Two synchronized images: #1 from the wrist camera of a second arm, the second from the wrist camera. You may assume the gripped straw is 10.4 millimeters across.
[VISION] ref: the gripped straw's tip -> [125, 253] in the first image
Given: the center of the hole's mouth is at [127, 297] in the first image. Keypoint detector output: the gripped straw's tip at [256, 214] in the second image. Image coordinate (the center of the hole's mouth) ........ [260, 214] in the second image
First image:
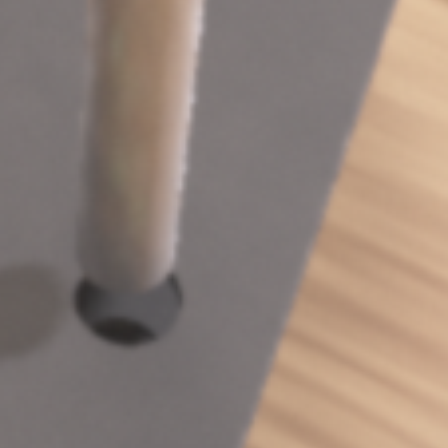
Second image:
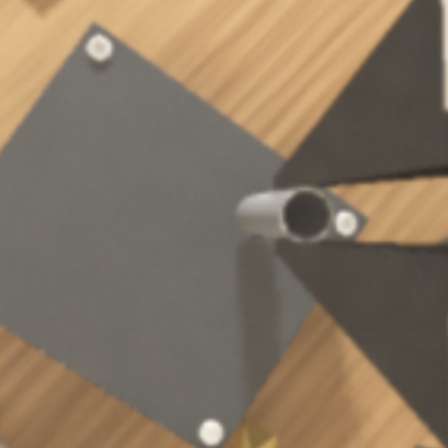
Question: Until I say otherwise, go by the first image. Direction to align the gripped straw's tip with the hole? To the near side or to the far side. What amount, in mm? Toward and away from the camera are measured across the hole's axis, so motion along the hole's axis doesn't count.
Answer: near side, 2 mm
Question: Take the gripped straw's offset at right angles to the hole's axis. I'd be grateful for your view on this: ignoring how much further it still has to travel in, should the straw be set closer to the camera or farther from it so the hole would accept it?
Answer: closer
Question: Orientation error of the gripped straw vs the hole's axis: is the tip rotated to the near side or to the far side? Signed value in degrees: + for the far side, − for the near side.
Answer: -5
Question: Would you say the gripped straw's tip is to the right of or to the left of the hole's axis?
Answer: left
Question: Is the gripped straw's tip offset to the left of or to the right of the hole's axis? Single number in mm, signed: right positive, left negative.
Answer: -1
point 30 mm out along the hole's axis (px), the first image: [151, 151]
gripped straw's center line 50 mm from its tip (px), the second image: [286, 214]
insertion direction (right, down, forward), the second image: [-0.25, 0.01, 0.97]
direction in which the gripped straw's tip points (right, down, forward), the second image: [-0.15, 0.00, 0.99]
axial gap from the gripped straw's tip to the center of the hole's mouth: 6 mm
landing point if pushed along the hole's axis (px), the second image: [251, 215]
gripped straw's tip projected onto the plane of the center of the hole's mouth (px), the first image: [121, 278]
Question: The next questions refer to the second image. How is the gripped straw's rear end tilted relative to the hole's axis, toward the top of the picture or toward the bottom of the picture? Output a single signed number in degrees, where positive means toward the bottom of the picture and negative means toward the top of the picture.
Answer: 0
